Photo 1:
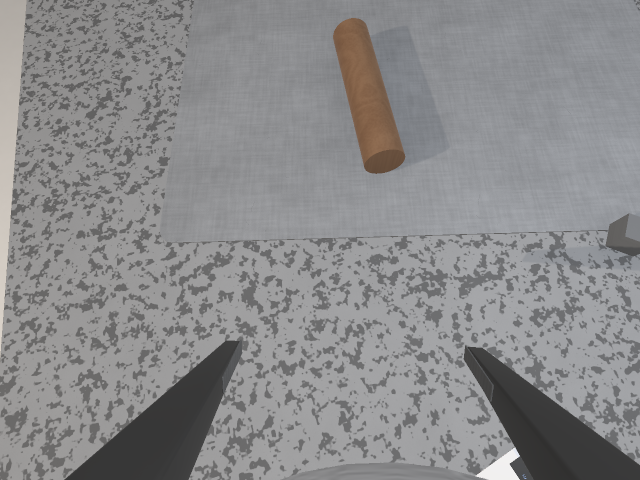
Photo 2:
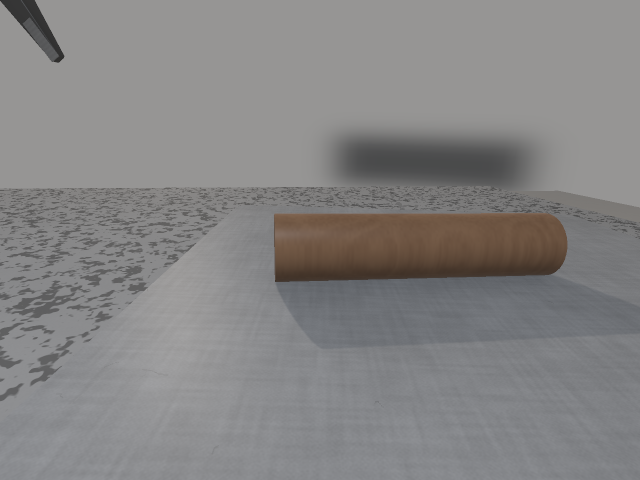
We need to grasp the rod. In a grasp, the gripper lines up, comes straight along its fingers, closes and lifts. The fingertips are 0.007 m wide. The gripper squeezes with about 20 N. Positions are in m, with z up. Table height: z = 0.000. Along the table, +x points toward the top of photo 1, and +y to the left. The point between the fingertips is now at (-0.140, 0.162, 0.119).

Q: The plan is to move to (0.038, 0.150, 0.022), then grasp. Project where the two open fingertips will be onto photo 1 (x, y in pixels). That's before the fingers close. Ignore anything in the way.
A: (296, 146) and (410, 147)

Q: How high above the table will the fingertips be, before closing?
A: 0.022 m

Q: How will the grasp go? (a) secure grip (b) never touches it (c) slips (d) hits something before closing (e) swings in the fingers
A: a

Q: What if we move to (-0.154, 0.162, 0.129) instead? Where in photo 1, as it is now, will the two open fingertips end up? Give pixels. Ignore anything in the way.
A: (233, 380) and (478, 388)

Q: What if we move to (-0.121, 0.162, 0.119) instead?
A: (245, 305) and (458, 310)

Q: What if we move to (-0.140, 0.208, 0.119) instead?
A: (142, 346) and (361, 352)

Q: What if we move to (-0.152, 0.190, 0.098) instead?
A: (194, 377) and (396, 383)
